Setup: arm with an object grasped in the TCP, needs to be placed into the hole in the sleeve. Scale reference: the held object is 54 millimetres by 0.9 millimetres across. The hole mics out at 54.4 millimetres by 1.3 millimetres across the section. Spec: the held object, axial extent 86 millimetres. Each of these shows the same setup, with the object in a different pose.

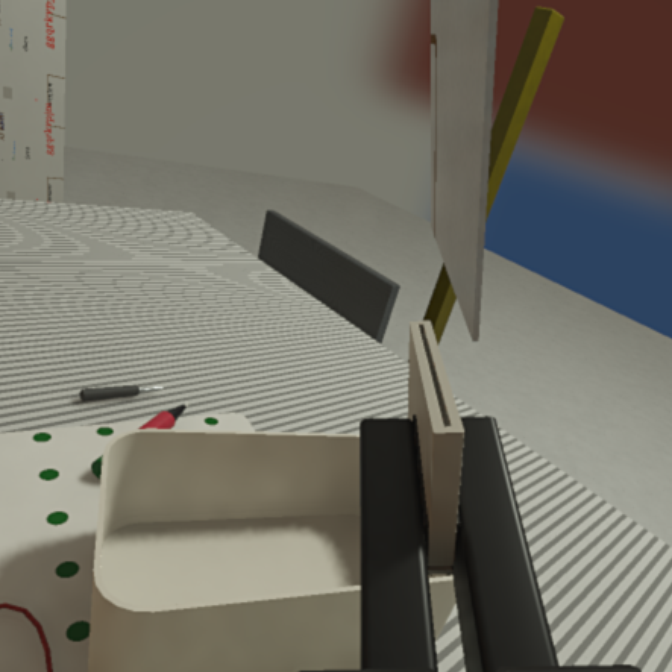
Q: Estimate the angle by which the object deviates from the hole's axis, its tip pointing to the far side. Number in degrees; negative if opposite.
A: 5.9
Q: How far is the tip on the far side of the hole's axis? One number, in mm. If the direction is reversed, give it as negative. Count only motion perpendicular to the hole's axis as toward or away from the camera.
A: -19
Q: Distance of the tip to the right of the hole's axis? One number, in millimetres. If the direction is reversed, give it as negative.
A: 3
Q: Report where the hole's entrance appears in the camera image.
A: (431, 365)
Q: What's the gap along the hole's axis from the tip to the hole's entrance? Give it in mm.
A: 28 mm

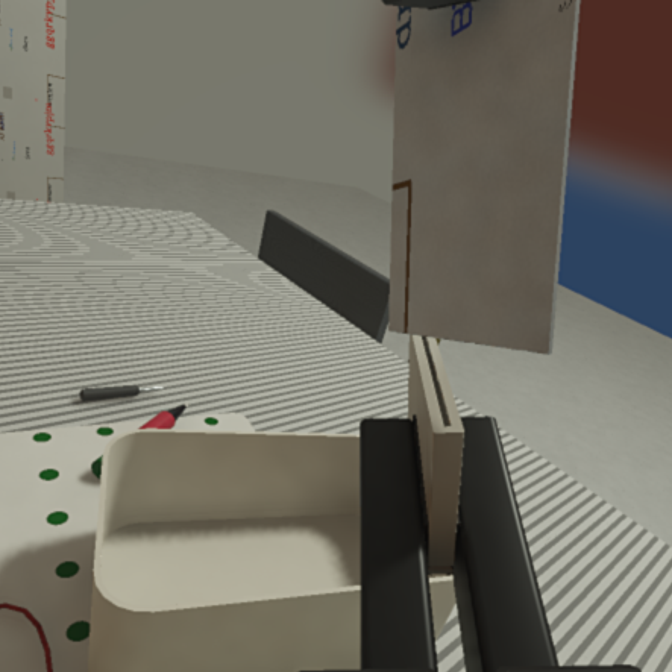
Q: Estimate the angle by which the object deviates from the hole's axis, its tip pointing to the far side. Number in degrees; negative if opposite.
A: -17.9
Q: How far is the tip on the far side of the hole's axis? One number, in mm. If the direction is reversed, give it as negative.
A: -7
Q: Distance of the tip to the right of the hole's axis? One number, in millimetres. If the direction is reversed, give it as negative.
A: 5
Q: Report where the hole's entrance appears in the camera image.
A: (431, 365)
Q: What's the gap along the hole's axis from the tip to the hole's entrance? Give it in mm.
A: 10 mm

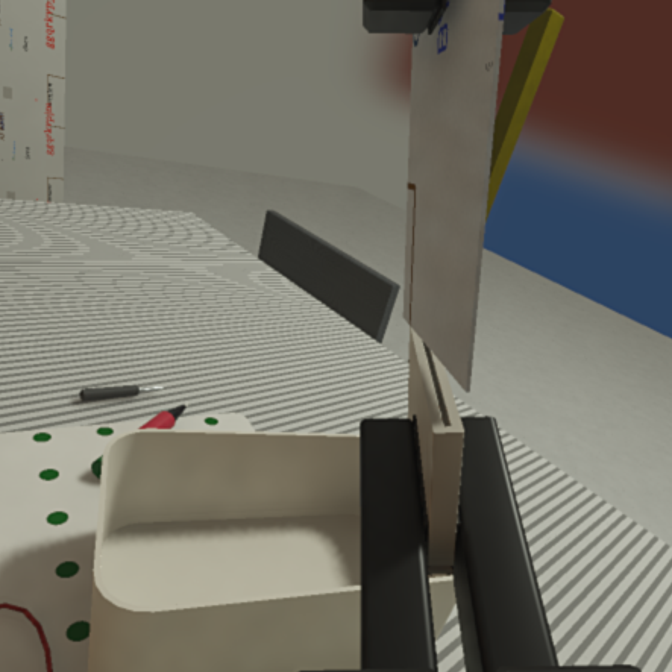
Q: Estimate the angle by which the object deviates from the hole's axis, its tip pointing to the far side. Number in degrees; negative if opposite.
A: -4.9
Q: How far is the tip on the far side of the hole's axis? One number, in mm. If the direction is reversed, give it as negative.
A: 4
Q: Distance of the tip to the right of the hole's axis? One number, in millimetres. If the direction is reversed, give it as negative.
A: 0
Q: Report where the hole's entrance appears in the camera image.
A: (431, 365)
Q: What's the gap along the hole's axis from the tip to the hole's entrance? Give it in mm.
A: 3 mm

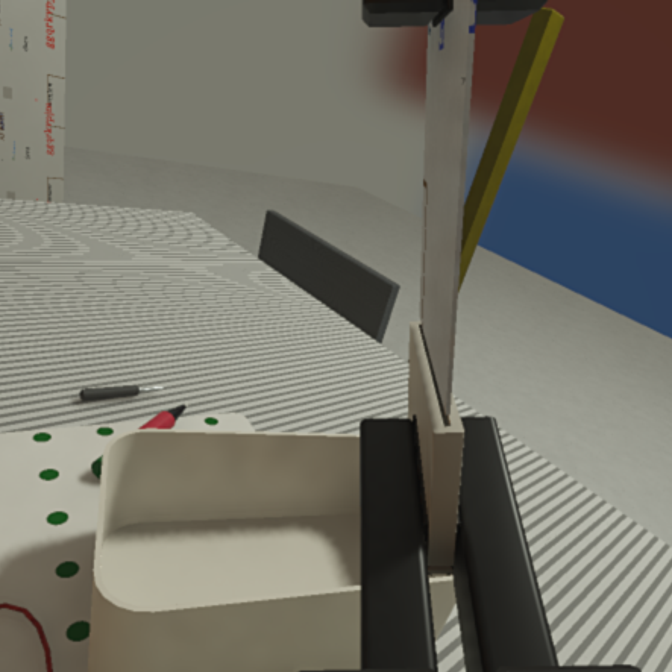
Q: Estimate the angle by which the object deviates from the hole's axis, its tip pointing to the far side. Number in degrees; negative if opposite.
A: 0.0
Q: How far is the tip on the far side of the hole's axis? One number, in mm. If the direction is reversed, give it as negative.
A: 0
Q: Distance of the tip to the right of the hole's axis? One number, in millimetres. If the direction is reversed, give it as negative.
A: 0
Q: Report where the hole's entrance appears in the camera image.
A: (431, 365)
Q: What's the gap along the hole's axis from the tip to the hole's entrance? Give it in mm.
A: 2 mm

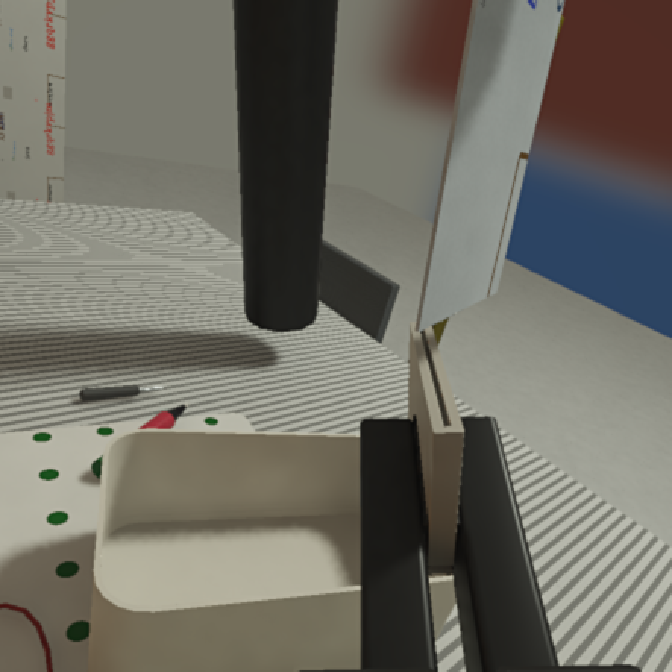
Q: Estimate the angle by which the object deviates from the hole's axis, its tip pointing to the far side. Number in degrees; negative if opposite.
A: -5.7
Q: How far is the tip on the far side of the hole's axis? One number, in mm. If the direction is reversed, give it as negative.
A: 9
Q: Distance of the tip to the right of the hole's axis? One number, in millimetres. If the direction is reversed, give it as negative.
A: 7
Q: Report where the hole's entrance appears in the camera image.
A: (431, 365)
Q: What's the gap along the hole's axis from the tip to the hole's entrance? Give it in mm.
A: 11 mm

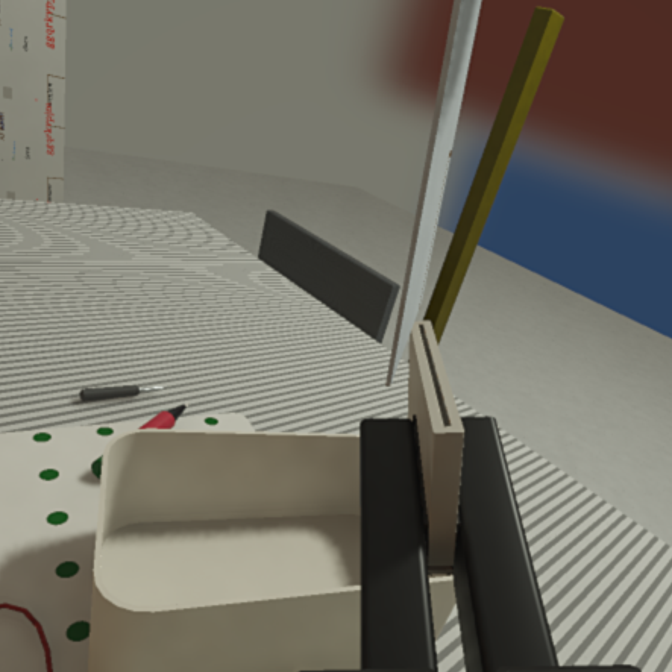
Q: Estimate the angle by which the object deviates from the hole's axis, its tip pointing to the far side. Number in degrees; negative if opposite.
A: -2.0
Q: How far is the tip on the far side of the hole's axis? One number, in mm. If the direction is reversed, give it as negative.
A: -8
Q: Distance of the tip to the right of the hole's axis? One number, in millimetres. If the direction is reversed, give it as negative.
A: -6
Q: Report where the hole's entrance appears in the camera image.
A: (431, 365)
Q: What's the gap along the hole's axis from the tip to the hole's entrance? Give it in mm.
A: 11 mm

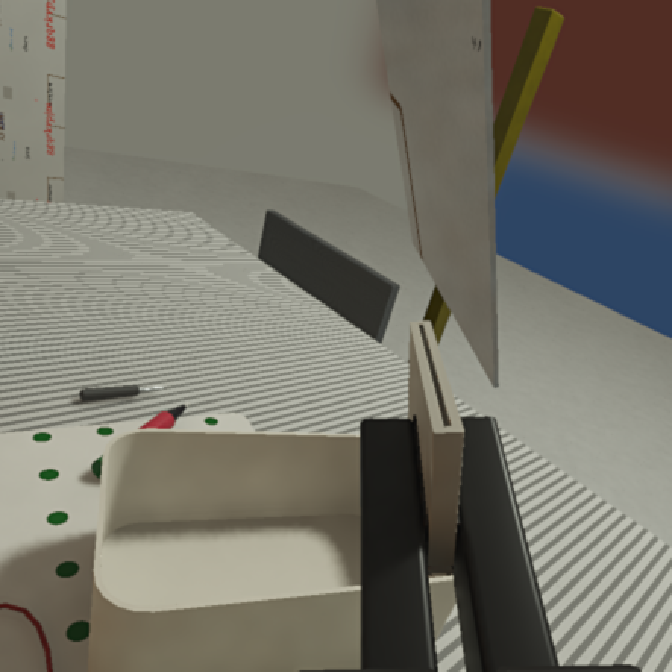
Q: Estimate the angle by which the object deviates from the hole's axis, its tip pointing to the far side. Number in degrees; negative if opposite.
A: 20.1
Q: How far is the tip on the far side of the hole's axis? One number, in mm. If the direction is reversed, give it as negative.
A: -3
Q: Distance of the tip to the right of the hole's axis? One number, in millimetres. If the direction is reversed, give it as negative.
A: 3
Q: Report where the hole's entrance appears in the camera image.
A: (431, 365)
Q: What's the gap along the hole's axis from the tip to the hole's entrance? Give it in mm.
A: 17 mm

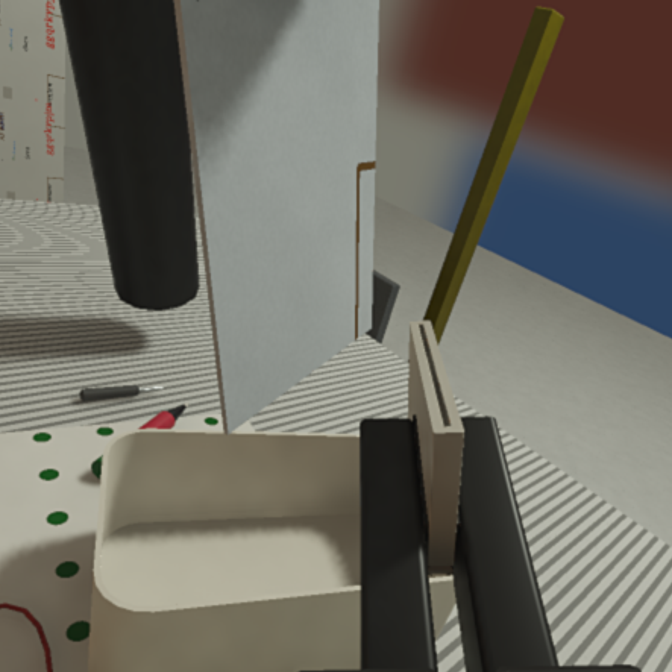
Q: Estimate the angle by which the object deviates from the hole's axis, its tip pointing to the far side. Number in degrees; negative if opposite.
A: -1.9
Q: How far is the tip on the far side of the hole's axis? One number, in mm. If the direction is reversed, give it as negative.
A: -23
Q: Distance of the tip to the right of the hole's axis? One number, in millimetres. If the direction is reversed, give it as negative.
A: -26
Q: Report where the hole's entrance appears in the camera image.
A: (431, 365)
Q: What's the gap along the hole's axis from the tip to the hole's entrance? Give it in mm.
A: 10 mm
